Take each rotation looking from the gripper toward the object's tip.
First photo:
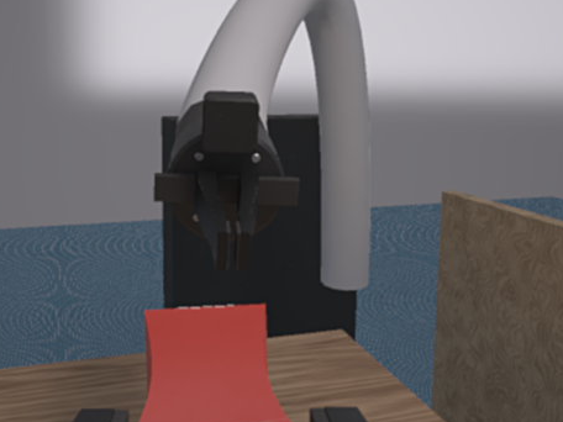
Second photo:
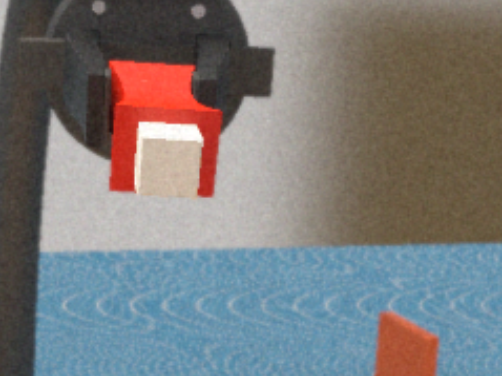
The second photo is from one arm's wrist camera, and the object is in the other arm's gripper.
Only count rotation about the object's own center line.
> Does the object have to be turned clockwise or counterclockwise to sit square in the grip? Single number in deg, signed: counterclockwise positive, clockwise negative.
-2
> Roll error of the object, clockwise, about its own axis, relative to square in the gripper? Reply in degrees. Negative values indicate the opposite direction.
-2
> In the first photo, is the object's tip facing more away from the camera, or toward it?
away
